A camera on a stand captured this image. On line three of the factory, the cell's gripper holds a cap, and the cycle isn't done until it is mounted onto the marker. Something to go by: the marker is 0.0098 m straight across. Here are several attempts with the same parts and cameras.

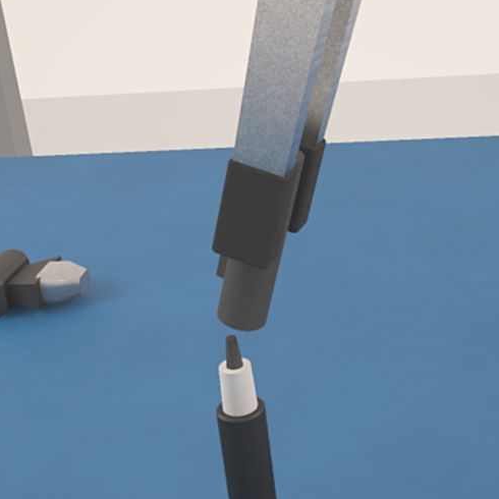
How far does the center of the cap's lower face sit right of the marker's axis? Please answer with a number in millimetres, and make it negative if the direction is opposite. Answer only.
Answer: 3.5
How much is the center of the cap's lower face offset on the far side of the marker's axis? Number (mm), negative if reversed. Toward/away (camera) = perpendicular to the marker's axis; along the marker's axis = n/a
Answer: -1.8

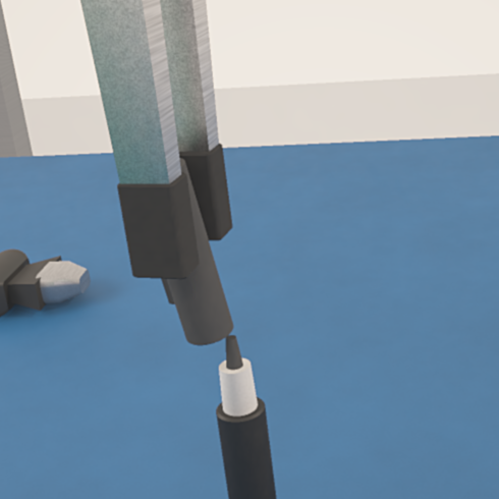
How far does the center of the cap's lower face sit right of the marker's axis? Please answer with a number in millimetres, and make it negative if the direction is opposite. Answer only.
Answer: -5.5
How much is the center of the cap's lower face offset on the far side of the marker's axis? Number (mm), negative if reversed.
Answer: 2.6
